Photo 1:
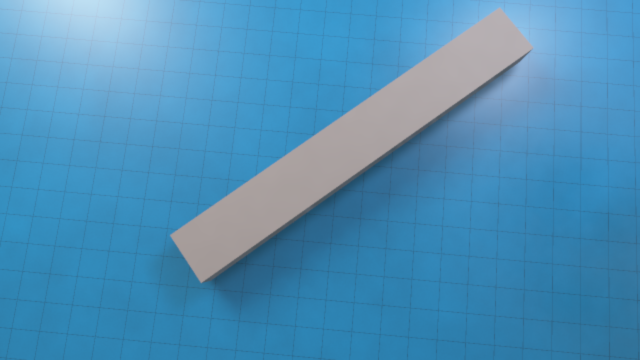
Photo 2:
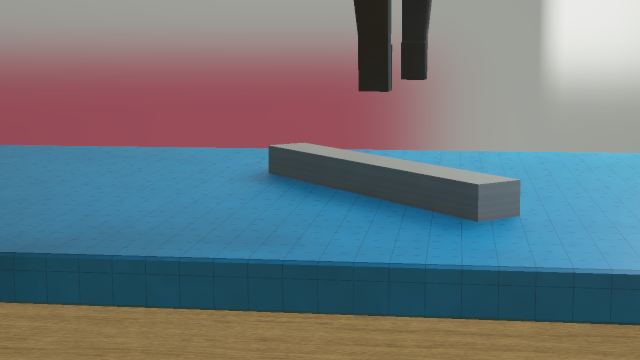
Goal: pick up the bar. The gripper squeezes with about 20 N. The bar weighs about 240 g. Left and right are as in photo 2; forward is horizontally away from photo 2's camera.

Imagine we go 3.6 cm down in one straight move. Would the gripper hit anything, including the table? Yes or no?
No
